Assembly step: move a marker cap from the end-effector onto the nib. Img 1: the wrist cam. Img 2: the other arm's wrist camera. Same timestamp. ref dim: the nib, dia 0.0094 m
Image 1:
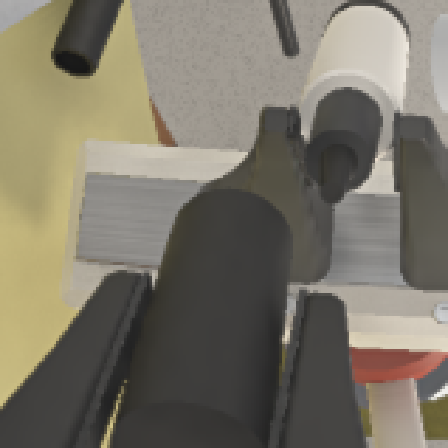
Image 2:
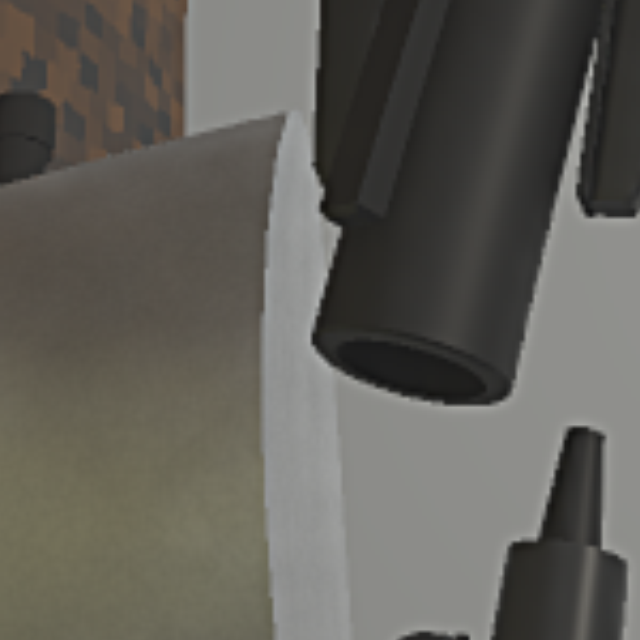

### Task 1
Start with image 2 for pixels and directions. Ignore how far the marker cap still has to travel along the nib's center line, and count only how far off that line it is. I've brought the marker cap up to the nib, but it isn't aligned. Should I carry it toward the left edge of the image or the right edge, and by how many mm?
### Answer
The right edge, 13 mm
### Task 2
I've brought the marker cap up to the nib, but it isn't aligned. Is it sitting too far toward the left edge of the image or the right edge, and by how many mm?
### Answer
The left edge, 13 mm
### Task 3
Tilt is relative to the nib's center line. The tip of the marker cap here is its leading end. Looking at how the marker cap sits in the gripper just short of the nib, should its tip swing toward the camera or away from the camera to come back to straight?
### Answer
Its tip should swing 5° toward the camera.
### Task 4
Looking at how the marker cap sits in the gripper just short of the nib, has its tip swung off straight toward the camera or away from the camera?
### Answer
Its tip has swung 5° away from the camera.
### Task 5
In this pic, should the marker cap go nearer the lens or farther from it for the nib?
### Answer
Farther
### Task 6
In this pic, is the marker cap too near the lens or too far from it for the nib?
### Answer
Too near
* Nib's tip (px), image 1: [332, 193]
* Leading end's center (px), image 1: [232, 240]
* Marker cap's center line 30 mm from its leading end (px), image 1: [198, 410]
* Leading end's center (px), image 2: [410, 370]
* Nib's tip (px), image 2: [585, 434]
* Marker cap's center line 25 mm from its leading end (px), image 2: [493, 56]
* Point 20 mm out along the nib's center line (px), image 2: [623, 191]
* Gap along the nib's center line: 1 mm
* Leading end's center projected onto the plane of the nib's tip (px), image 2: [408, 381]
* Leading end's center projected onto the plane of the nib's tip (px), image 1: [233, 237]
